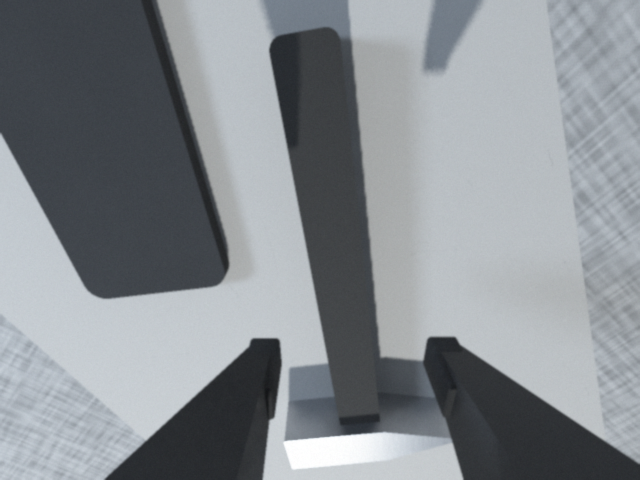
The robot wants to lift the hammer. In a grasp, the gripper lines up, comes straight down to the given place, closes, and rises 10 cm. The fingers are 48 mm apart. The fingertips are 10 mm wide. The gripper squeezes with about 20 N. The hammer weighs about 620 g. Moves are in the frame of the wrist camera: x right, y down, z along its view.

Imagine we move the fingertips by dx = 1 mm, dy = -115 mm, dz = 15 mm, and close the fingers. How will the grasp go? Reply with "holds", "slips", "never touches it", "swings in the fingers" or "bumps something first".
bumps something first

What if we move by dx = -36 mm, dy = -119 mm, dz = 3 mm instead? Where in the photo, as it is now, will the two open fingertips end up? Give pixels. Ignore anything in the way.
[177, 5] and [316, 3]

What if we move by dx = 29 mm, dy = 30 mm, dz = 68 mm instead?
[349, 362] and [436, 362]

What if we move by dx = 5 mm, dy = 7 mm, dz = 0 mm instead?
[295, 371] and [438, 370]

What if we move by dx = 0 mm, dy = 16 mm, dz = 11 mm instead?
[284, 384] and [414, 383]

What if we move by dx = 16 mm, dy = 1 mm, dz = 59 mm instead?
[325, 313] and [417, 312]

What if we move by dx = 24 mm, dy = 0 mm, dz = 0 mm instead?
[351, 351] and [495, 350]

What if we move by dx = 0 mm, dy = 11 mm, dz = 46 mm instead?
[293, 340] and [392, 339]

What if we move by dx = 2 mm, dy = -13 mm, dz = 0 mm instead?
[286, 313] and [429, 312]
